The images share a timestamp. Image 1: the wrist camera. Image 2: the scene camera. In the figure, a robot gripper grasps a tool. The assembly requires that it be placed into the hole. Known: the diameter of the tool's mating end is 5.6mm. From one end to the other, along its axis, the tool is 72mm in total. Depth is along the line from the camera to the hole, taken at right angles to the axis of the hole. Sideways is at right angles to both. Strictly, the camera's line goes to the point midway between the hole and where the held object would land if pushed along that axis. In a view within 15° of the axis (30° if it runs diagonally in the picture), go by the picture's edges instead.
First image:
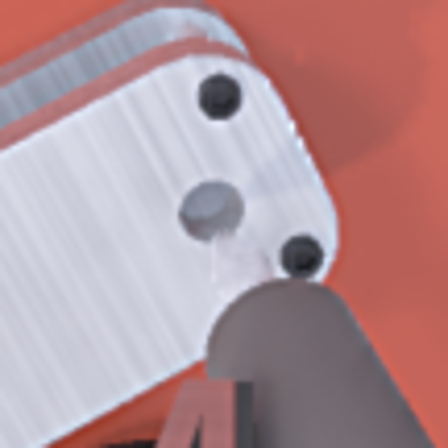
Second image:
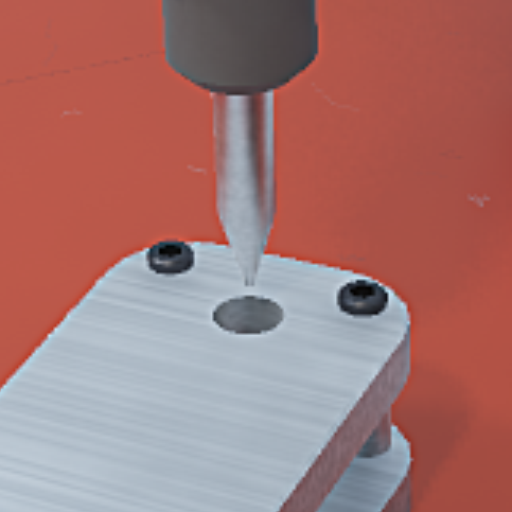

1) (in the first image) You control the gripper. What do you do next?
It's lined up and straight, so guide it straight in.
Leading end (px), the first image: x=219, y=229
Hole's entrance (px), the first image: x=212, y=211
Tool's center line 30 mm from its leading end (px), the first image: x=295, y=376
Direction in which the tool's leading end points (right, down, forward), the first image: [-0.22, -0.23, 0.95]
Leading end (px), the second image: x=249, y=284
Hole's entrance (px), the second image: x=248, y=315
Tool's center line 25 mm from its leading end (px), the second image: x=241, y=55
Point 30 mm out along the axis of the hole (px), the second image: x=237, y=41
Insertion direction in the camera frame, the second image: [0.12, 0.89, 0.44]
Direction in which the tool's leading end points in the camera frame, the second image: [0.11, 0.89, 0.44]
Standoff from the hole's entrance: 4 mm
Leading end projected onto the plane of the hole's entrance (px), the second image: x=251, y=316
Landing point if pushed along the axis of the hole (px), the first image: x=212, y=214
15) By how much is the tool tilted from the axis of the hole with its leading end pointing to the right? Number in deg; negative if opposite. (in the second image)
-0.2
